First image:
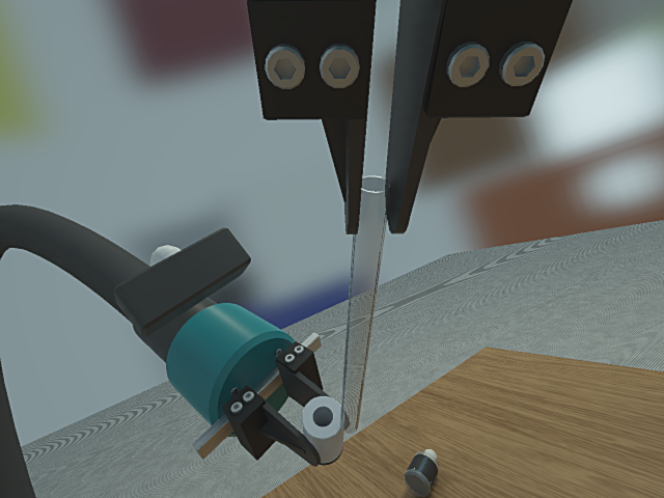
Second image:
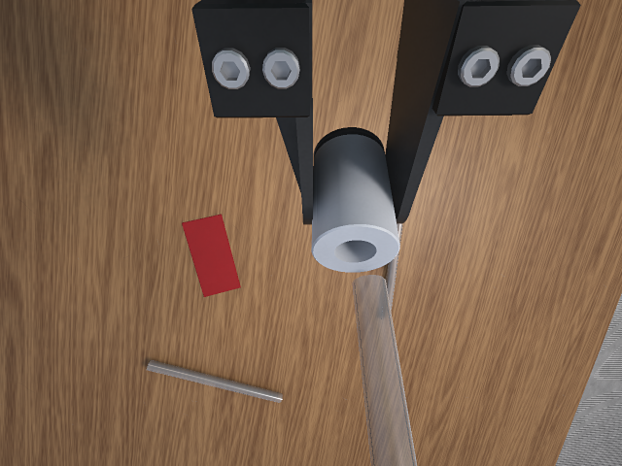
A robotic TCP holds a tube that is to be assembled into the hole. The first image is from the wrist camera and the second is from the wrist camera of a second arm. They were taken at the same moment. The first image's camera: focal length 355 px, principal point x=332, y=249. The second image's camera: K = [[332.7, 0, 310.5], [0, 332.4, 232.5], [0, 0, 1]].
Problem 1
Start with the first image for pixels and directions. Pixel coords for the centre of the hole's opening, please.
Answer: x=322, y=416
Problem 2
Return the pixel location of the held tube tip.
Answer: x=349, y=424
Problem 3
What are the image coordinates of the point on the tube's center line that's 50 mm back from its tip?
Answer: x=355, y=364
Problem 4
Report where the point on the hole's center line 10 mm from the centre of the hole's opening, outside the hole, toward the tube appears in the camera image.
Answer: x=322, y=406
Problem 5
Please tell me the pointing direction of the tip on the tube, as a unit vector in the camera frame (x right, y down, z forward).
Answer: [-0.02, 0.78, 0.63]
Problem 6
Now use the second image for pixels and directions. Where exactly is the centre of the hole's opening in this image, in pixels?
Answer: x=355, y=251
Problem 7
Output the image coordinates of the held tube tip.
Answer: x=368, y=282
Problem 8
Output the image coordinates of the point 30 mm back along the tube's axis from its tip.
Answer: x=385, y=405
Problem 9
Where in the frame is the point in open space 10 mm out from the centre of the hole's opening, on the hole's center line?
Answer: x=357, y=289
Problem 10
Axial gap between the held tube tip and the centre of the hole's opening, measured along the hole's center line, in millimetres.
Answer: 2 mm
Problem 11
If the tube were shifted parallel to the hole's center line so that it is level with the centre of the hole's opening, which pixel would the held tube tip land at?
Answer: x=368, y=277
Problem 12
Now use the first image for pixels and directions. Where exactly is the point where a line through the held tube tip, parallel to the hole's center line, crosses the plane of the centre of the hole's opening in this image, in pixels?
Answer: x=349, y=425
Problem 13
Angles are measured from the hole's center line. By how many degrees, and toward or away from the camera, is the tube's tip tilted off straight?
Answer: 2 degrees, toward the camera.
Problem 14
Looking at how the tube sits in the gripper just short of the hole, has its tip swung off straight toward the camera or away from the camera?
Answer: Its tip has swung 2° toward the camera.
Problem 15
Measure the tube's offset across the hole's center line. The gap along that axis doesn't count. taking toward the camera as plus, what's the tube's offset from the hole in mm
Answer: +4 mm
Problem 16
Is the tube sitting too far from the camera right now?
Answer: No
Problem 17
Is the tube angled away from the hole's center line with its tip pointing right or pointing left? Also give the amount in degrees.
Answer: Left, 1°
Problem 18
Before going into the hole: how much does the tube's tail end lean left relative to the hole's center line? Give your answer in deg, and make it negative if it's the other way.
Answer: -1
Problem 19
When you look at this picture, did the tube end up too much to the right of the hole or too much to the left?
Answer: right
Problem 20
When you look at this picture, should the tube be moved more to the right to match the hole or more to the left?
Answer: left
